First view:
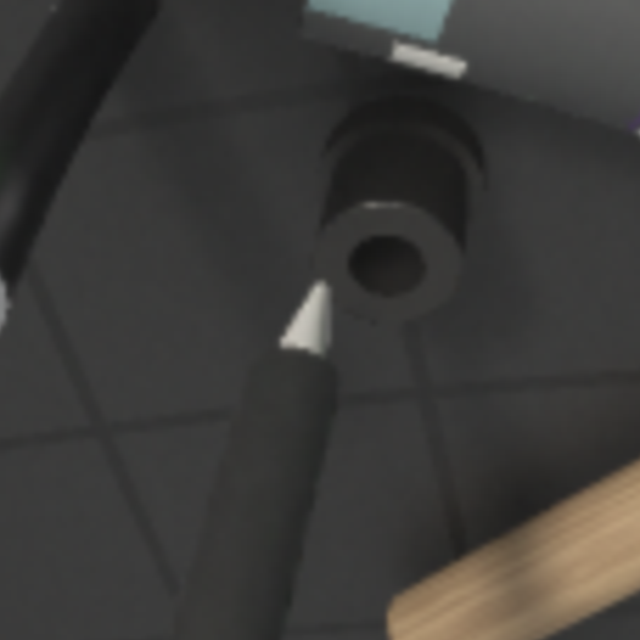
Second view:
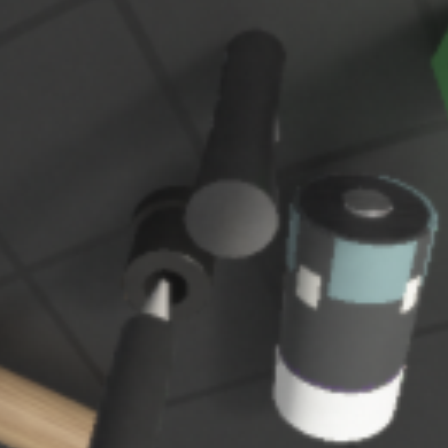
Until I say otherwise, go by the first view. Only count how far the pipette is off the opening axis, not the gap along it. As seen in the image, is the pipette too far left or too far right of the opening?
Too far left

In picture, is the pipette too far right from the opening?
No

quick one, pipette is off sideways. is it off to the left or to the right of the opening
to the left

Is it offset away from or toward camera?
Toward

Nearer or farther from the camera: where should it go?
farther

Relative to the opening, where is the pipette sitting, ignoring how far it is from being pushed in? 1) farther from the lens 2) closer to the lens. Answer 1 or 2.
2

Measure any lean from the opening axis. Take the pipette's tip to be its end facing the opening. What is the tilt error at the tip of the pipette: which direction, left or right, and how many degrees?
Right, 2°

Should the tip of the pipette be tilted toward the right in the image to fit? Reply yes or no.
no

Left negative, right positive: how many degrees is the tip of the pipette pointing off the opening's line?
2°
